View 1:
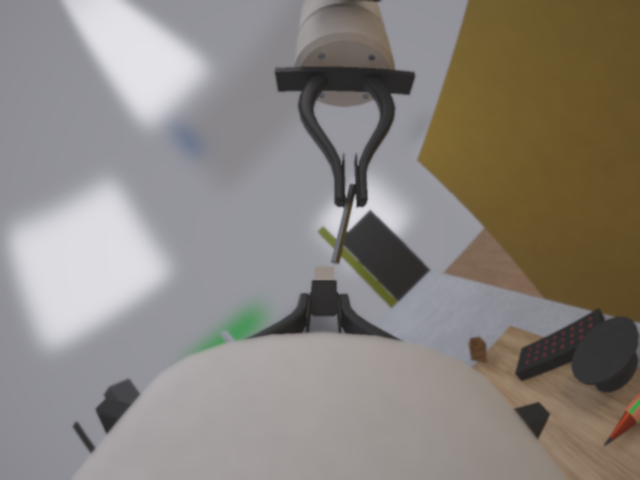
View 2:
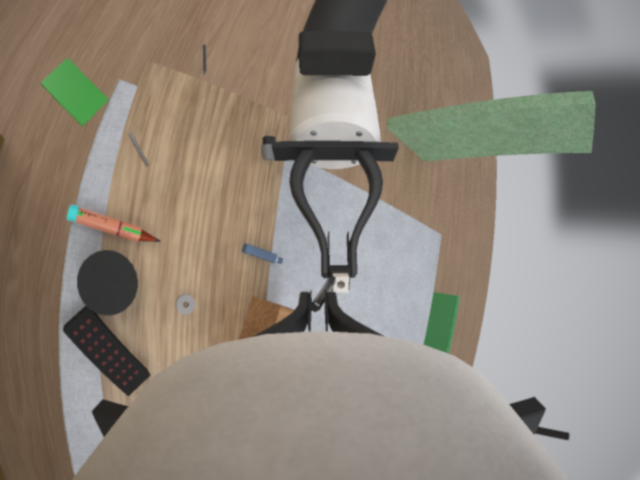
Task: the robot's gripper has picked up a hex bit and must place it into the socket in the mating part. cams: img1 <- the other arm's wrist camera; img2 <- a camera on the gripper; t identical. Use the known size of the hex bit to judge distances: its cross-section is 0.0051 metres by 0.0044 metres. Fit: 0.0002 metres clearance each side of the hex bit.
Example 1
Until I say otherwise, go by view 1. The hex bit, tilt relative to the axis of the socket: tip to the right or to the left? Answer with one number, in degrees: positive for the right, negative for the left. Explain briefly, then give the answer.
Tip at [335, 263]
30 mm back along its center line: [347, 210]
If it were straight, that would be at [334, 208]
The difference has a component of 12.7 px to the right
At about 1.87 px/mm, that's 12.7 / 1.87 = 6.8 mm
Its tail end leans asin(6.8 / 30) = 13° that way, so its tip points to the left
=> -13
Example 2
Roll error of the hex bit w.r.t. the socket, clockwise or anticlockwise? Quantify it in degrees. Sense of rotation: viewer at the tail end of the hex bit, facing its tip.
Can't tell exactly from this view: somewhere between 23 degrees clockwise and 8 degrees anticlockwise. I'd look again from closer, or from another side.
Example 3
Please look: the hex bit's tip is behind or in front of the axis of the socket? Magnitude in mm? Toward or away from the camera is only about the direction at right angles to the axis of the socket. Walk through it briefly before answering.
View 1: tip at [335, 263], socket at [324, 268]
View 2: tip at [332, 279], socket at [341, 284]
Let g be the gap along the axis, d the offset away from view 1's camera, and s the offset to the right in view 1
s ≈ 5.4 mm
In view 1 it looks 2.8 mm out along the axis: 0.97 g - 0.23 d = 2.8
In view 2 it looks -4.5 mm out along the axis: 0.32 g + 0.92 d - 0.24 s = -4.5
Solving: g = 1.9 mm, d = -4.1 mm
=> 4.1 mm in front
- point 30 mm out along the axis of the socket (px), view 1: [324, 214]
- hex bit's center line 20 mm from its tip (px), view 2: [325, 289]
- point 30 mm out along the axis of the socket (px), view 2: [345, 302]
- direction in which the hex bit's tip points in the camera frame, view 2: [0.22, -0.17, 0.96]
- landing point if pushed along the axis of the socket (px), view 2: [332, 278]
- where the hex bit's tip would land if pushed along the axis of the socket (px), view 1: [335, 266]
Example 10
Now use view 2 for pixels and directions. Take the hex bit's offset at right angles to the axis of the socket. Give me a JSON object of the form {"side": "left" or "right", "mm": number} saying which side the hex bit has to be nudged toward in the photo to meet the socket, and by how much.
{"side": "right", "mm": 4.4}
